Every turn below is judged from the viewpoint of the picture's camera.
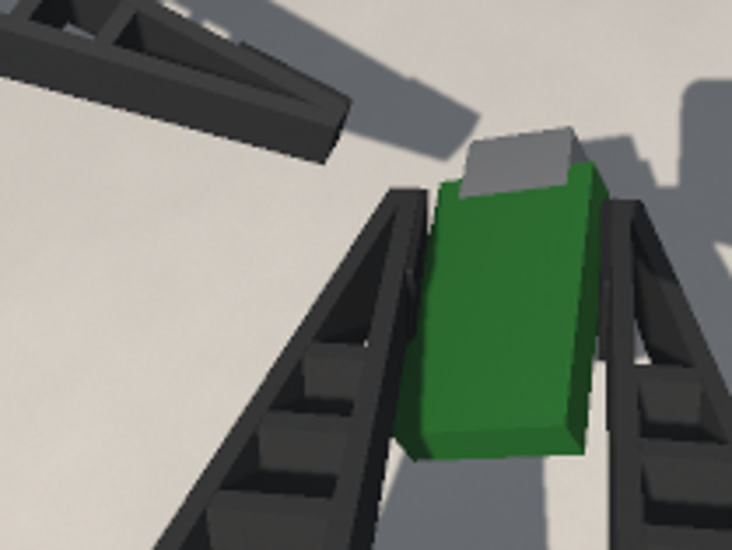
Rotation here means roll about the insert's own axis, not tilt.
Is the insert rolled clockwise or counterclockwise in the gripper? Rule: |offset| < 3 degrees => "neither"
counterclockwise

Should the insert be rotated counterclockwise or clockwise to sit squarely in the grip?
clockwise
